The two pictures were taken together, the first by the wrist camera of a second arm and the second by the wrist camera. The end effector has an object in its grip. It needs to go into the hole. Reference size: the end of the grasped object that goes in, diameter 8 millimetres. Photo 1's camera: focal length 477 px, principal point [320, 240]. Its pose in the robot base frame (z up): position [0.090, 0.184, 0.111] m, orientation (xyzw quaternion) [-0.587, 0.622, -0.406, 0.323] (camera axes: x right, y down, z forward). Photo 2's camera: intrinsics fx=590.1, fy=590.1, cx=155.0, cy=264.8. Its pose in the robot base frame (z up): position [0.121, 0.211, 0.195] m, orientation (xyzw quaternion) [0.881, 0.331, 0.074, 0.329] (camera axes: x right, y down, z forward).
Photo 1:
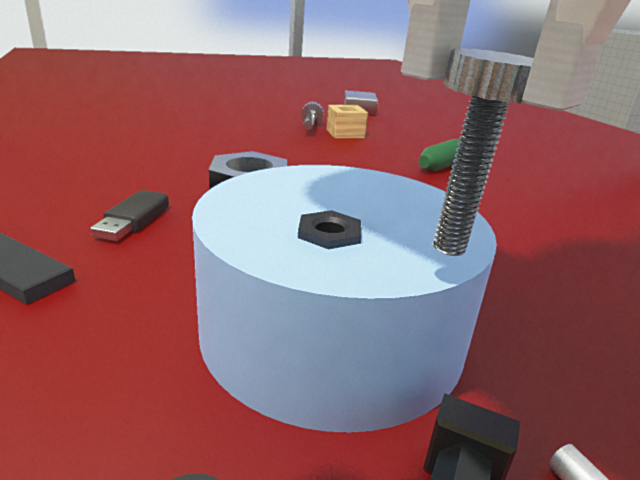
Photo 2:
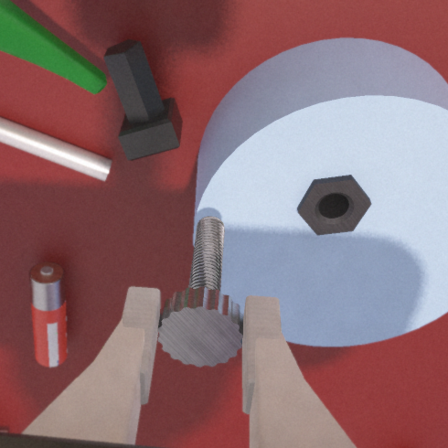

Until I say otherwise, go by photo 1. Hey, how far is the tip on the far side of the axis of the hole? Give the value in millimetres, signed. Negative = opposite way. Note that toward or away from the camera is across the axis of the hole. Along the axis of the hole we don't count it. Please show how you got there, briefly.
Photo 1: tip at [448, 248], hole at [330, 224]
Photo 2: tip at [210, 227], hole at [334, 208]
Let g be the gap along the axis, d the offset away from photo 1's camera, and s the offset to the right in photo 1
s ≈ 30.4 mm
In photo 1 it looks -2.9 mm out along the axis: 0.9 g + 0.43 d - 0.05 s = -2.9
In photo 2 it looks -4.0 mm out along the axis: 0.57 g + 0.8 d + 0.17 s = -4.0
Solving: g = 6.0 mm, d = -15.7 mm
So: -15.7
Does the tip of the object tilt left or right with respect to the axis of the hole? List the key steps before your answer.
Tip at [448, 248]
30 mm back along its center line: [483, 121]
If it were straight, that would be at [477, 120]
The difference has a component of 5.7 px right
At about 5.03 px/mm, that's 5.7 / 5.03 = 1.1 mm
Its back end leans asin(1.1 / 30) = 2° that way, so its tip points left
So: left
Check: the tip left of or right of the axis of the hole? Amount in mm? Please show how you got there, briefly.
Tip at [448, 248], hole at [330, 224]
Gap along the axis ≈ 5.9 mm
Pushed straight in, it lands at [443, 269]
Its miss has a component of 118.5 px right
Scale that way ≈ 3.9 px/mm
Offset = 118.5 / 3.9 = 30.4 mm
So: 30.4 mm right
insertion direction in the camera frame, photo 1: [-0.07, 0.88, 0.46]
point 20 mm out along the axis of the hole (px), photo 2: [346, 252]
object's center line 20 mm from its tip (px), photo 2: [206, 273]
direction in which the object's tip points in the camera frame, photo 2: [0.13, -0.63, 0.77]
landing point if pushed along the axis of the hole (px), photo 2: [211, 215]
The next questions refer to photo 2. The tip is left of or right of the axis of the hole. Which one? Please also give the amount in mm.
34.0 mm left
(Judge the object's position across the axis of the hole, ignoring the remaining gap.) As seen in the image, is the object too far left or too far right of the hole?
Too far left
